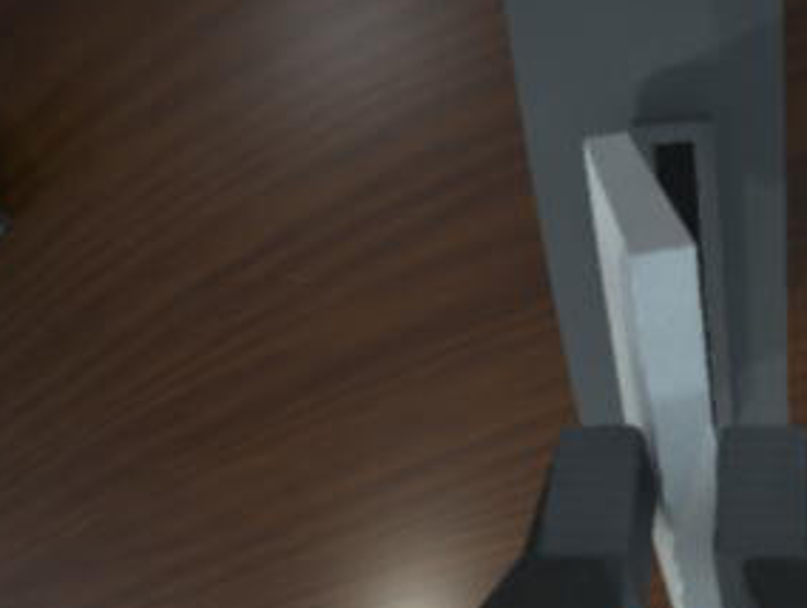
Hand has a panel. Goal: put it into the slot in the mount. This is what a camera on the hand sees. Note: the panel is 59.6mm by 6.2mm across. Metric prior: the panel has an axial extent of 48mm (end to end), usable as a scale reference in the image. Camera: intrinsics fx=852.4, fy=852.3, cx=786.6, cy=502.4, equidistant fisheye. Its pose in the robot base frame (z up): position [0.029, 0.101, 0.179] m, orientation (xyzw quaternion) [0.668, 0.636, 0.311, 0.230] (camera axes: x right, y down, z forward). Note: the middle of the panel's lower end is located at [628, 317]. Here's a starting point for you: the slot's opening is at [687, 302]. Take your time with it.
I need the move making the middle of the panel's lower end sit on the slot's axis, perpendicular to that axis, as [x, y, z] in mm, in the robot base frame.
[6.5, 9.2, 0.0]
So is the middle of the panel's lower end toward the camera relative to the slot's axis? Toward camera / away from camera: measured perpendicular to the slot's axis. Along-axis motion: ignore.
yes
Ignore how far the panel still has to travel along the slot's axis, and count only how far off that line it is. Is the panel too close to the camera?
Yes.
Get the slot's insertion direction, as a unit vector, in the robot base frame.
[0.00, 0.00, -1.00]
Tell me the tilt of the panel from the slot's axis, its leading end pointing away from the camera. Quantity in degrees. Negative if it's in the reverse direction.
7
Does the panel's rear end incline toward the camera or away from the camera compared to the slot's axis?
toward
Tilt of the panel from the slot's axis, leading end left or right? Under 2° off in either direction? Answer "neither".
left
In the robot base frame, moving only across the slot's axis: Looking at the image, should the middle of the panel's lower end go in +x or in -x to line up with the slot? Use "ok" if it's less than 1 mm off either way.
+x
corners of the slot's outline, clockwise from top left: [652, 144], [694, 141], [716, 430], [683, 434]
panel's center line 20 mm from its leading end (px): [649, 378]
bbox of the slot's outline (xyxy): [652, 141, 716, 434]
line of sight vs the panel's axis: 26°
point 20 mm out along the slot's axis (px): [691, 368]
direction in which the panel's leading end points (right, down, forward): [-0.30, -0.60, 0.74]
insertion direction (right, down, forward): [-0.12, -0.70, 0.70]
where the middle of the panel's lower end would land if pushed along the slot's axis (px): [630, 274]
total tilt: 12°
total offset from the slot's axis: 11 mm
